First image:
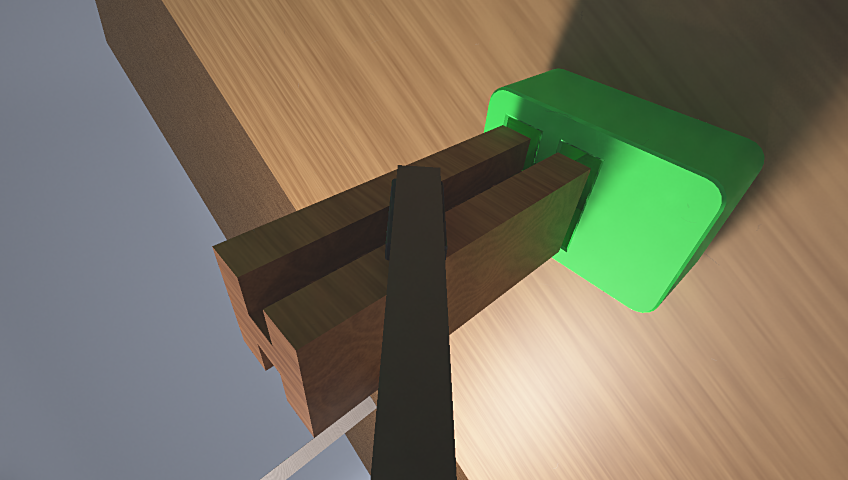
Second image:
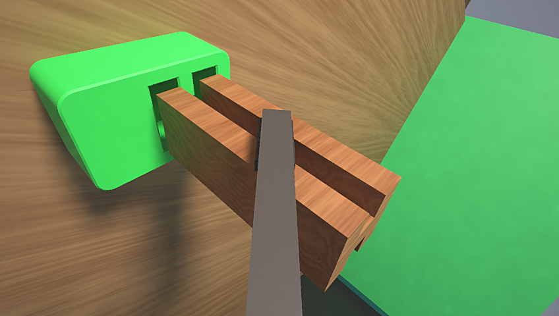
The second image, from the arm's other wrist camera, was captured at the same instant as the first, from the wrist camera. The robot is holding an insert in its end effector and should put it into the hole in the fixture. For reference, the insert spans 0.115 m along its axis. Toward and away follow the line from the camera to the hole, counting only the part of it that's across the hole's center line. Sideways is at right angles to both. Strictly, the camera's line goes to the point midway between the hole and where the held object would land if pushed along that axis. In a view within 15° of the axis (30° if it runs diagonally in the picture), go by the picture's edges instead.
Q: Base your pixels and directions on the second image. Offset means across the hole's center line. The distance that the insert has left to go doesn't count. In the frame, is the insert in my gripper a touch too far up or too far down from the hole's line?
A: down
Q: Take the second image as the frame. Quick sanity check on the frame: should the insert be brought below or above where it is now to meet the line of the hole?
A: Above
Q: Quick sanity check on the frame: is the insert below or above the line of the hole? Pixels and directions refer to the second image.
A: Below
